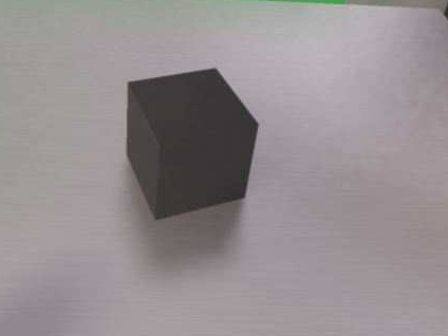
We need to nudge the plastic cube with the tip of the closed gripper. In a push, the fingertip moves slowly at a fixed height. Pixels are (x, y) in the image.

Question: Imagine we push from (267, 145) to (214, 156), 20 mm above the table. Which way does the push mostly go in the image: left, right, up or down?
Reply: left

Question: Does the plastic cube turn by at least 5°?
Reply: Yes.
